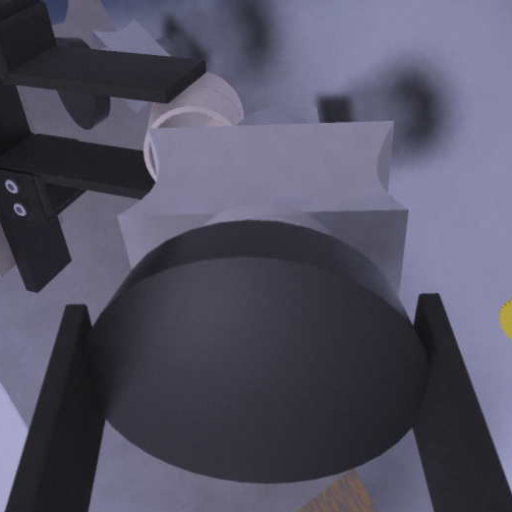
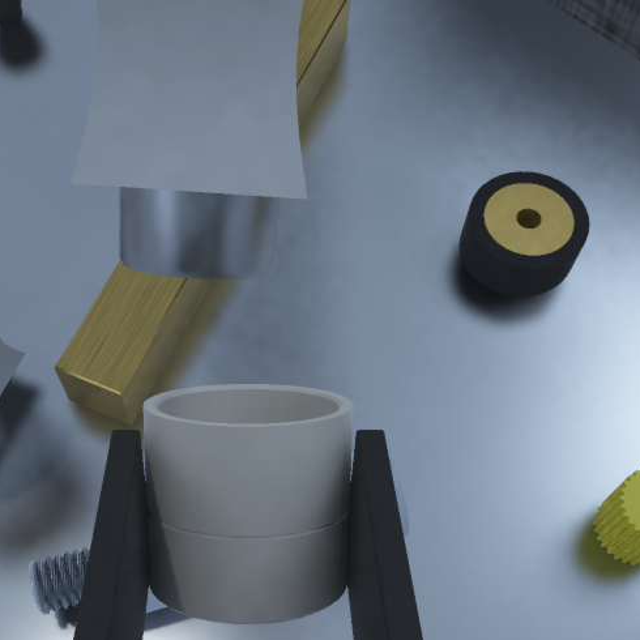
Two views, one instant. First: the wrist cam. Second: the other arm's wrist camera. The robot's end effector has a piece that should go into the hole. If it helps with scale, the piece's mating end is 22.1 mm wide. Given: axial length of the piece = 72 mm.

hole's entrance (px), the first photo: (194, 155)
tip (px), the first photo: (274, 151)
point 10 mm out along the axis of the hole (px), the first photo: (192, 174)
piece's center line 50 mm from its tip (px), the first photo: (263, 296)
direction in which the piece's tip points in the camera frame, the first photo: [0.05, -0.73, 0.68]
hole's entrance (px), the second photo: (248, 402)
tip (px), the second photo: (197, 267)
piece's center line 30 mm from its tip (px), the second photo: (207, 31)
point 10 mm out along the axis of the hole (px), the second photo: (248, 321)
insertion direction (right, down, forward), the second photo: [0.00, 0.96, 0.28]
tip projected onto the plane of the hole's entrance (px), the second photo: (199, 374)
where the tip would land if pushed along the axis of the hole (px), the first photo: (272, 123)
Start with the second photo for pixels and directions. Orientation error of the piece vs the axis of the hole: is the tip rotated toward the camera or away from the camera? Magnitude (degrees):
away, 5.2°
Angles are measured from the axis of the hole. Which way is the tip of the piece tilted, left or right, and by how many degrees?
Left, 3.5 degrees
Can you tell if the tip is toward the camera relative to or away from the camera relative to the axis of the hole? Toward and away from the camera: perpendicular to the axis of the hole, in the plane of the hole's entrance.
away
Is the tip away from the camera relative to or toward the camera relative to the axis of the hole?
away
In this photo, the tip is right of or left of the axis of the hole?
left
